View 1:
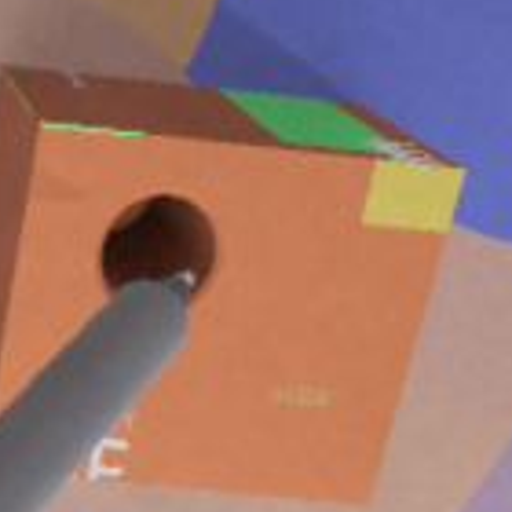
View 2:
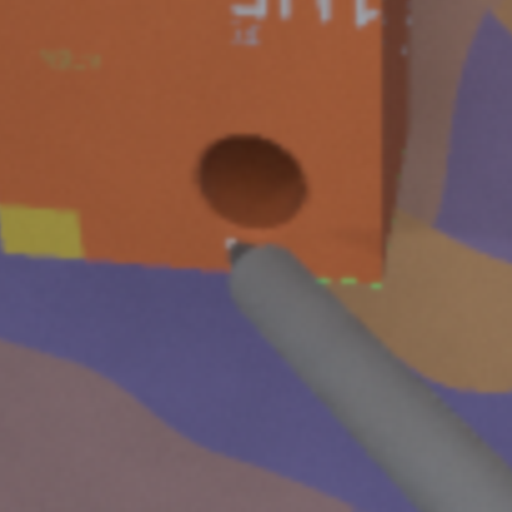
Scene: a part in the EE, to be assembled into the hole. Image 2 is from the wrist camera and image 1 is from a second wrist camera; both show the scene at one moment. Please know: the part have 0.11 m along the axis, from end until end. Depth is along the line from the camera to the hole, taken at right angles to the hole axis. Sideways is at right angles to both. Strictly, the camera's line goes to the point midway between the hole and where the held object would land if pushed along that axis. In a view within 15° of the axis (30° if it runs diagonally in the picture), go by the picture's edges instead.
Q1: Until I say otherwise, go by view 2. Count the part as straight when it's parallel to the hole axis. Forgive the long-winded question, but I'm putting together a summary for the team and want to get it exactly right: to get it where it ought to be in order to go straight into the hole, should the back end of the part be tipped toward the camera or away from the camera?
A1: Away

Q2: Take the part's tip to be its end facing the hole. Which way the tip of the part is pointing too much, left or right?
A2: It points too much to the left.

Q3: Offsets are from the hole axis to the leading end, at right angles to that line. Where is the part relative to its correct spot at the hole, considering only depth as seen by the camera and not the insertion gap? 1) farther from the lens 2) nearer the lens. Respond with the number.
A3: 1

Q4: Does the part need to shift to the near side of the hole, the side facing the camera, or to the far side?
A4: near
